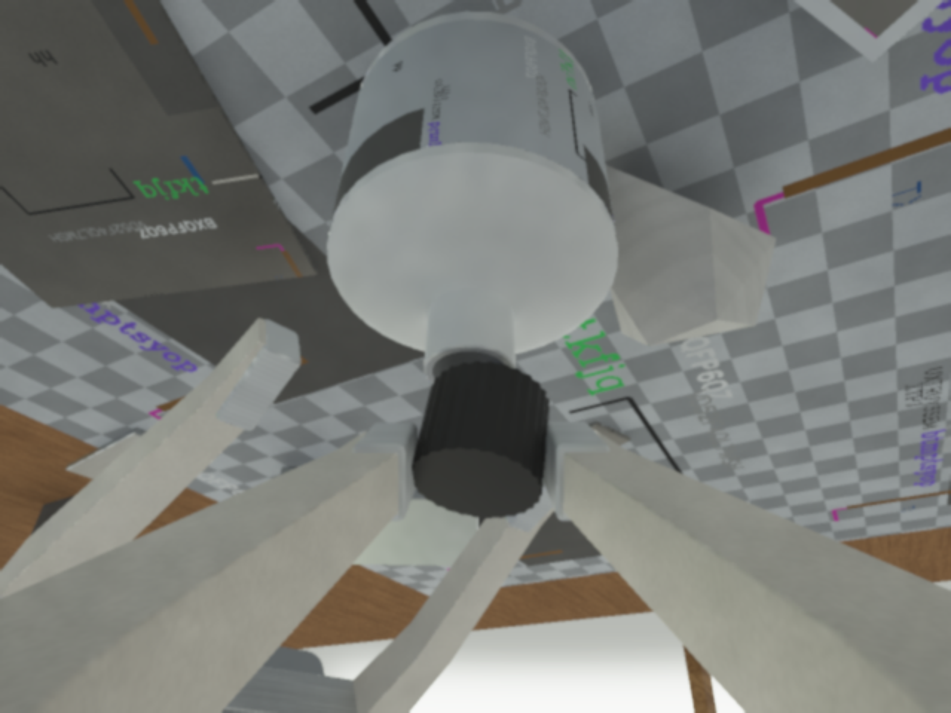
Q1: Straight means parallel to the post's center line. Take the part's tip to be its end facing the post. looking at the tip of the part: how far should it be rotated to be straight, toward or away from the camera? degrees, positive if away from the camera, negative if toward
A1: -6.2°

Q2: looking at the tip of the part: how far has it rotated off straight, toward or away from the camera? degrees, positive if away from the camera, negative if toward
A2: +6.2°

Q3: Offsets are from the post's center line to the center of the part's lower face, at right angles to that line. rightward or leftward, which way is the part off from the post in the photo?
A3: rightward

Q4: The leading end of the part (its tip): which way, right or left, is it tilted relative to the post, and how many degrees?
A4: Right, 7.6°
